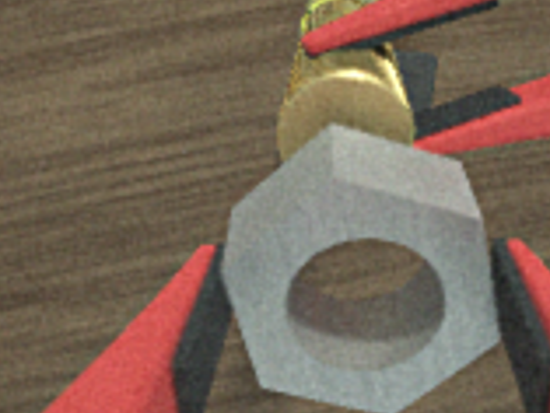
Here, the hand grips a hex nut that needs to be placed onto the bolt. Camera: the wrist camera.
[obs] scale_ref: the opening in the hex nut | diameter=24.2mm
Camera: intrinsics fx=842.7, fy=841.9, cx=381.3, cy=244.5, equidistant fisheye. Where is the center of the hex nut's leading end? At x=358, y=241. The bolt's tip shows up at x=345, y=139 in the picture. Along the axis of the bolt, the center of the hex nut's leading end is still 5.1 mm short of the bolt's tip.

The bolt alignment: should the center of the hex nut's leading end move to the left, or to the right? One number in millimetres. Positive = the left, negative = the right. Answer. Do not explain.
+1.5
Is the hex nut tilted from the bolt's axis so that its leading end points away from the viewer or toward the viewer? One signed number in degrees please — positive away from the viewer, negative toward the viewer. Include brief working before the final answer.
If it were straight, the hex nut would be seen about 24° from end-on
It's seen about 30° from end-on
Its back end leans 30 - 24 = 6° away from the viewer, so its leading end points toward the viewer
Final answer: -6
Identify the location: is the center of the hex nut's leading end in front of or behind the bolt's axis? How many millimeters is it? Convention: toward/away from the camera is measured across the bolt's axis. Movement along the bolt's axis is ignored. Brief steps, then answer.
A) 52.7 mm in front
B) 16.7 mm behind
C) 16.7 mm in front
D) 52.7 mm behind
Leading end at x=358, y=241, bolt at x=345, y=139
Gap along the axis ≈ 5.1 mm
Pushed straight on, it lands at x=358, y=229
Its miss has a component of 90.9 px away from the viewer
Scale that way ≈ 5.44 px/mm
Offset = 90.9 / 5.44 = 16.7 mm
Final answer: B
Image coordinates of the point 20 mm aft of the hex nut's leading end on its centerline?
x=365, y=307
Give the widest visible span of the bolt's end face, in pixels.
129 px
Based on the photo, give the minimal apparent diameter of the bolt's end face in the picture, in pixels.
121 px
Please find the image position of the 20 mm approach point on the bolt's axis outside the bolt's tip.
x=346, y=179
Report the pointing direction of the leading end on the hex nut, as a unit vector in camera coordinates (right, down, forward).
[-0.08, -0.50, 0.86]
